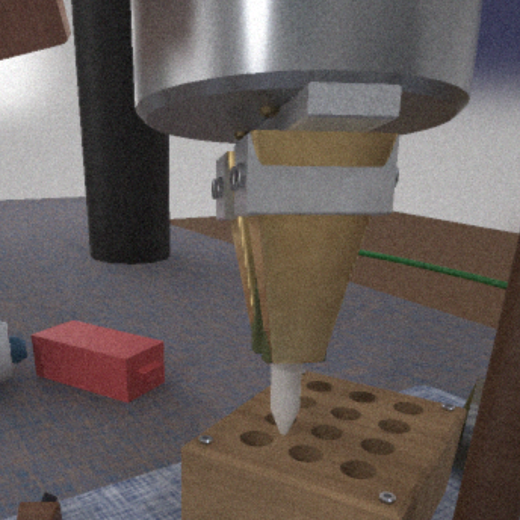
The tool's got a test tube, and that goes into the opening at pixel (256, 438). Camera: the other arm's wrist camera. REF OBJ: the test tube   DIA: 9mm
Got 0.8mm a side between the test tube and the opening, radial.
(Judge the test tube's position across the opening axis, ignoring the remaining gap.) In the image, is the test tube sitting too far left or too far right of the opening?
Right
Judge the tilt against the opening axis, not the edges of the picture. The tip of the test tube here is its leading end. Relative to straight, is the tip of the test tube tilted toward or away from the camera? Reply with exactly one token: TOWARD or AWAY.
TOWARD
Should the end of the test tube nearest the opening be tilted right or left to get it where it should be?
left
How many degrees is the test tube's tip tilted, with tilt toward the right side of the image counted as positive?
2.5°
